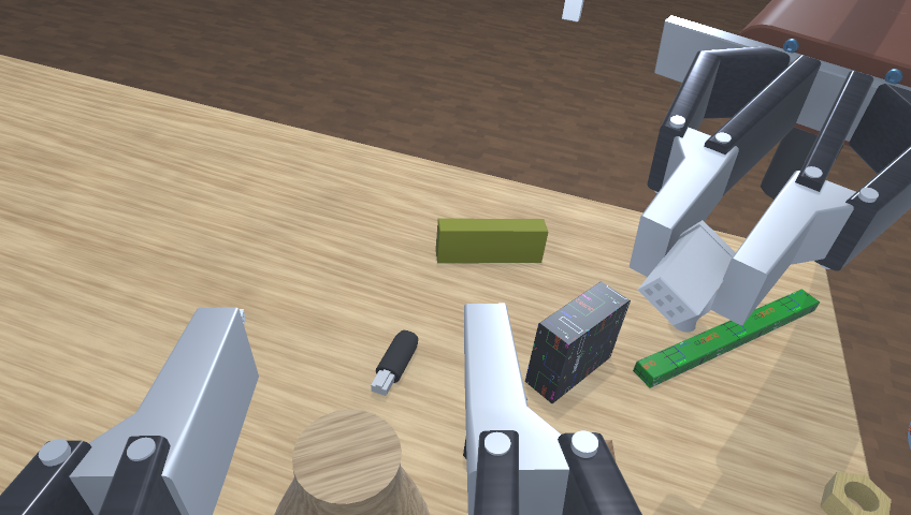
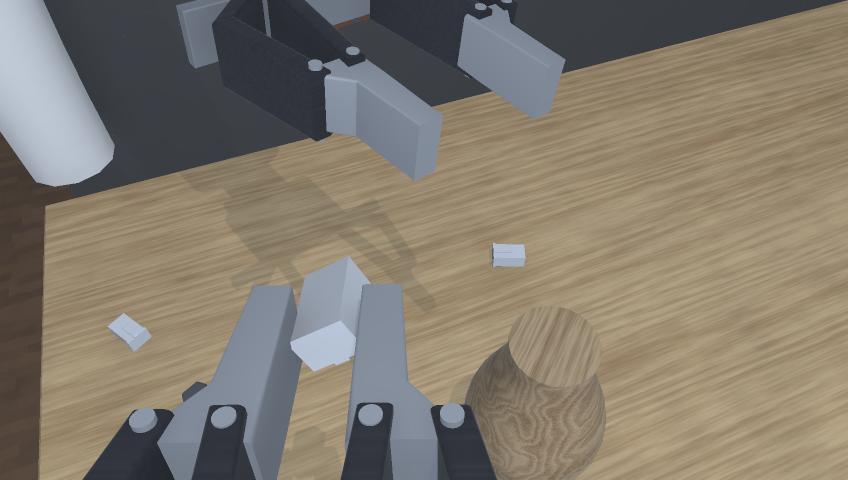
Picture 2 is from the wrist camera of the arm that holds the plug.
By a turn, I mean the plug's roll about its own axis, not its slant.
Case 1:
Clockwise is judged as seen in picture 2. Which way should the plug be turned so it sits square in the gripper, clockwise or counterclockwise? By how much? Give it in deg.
28° clockwise
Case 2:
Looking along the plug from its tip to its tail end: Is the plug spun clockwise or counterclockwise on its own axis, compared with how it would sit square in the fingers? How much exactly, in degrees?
28° clockwise
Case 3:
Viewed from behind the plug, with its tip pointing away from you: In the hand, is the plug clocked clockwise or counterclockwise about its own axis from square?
counterclockwise
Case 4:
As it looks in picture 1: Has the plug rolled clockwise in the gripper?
yes
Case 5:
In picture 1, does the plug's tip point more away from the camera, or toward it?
toward
